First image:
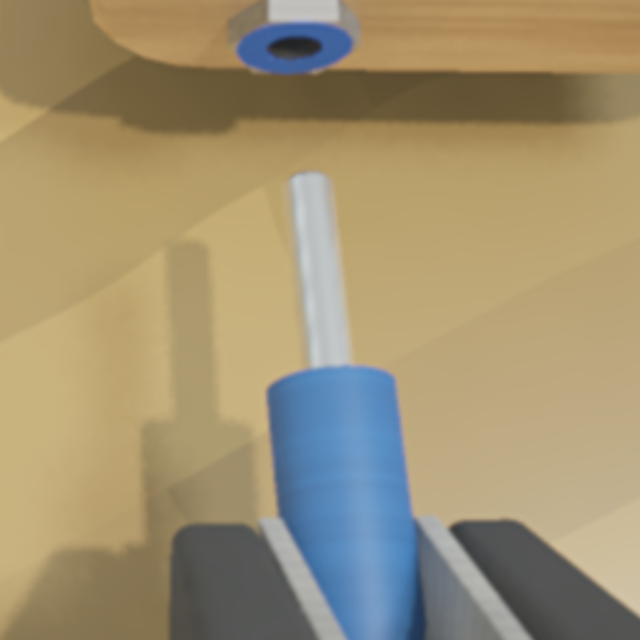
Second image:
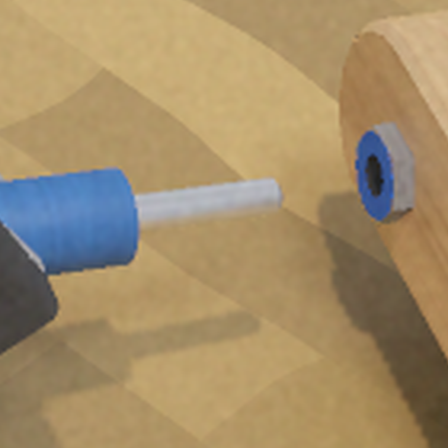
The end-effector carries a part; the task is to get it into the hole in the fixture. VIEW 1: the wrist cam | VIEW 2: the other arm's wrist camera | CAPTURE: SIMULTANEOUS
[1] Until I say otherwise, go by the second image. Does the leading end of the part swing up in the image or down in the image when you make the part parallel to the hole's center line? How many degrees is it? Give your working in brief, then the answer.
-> Leading end at [276, 195]
20 mm back along its center line: [101, 218]
If it were straight, that would be at [97, 223]
The difference has a component of 3.8 px up in the image
At about 9.98 px/mm, that's 3.8 / 9.98 = 0.4 mm
Its back end leans asin(0.4 / 20) = 1° that way, so its leading end points down in the image
Final answer: Up, 1°
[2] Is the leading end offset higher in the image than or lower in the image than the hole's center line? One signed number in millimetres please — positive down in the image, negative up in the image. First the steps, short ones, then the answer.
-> Leading end at [276, 195], hole at [374, 176]
Gap along the axis ≈ 11.6 mm
Pushed straight in, it lands at [376, 180]
Its miss has a component of 4.7 px down in the image
Scale that way ≈ 9.47 px/mm
Offset = 4.7 / 9.47 = 0.5 mm
Final answer: 0.5
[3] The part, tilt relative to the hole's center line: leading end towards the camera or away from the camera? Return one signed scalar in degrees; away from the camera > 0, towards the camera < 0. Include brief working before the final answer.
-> If it were straight, the part would be seen about 69° from end-on
It's seen about 64° from end-on
Its back end leans 69 - 64 = 5° towards the camera, so its leading end points away from the camera
Final answer: 5
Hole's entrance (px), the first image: [294, 47]
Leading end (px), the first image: [306, 178]
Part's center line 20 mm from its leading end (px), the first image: [333, 412]
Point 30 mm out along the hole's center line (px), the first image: [307, 397]
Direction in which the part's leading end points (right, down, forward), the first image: [-0.01, -0.92, 0.39]
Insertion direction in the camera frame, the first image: [0.03, -0.95, 0.32]
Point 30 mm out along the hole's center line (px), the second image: [110, 216]
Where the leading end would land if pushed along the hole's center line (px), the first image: [301, 48]
